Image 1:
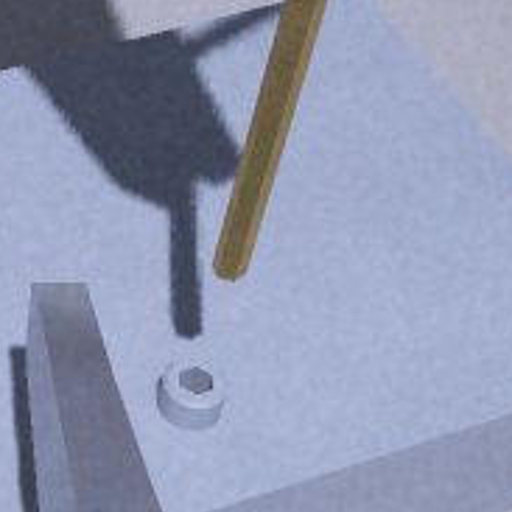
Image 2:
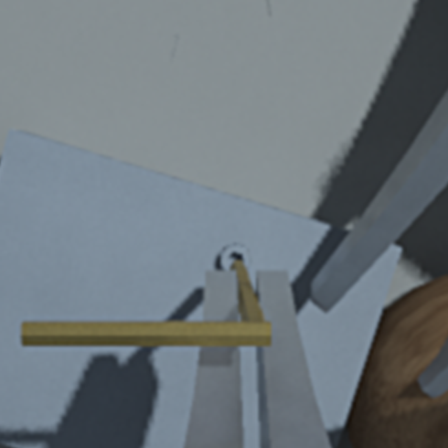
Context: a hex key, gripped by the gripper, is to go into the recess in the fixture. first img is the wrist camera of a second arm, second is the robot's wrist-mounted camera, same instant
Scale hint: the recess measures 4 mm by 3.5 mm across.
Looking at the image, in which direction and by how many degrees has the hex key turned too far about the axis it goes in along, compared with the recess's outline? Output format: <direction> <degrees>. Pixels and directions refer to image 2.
counterclockwise 17
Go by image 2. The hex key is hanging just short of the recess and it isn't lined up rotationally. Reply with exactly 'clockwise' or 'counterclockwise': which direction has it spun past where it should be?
counterclockwise
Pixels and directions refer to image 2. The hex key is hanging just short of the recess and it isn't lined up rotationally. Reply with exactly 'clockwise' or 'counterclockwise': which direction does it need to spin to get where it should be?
clockwise
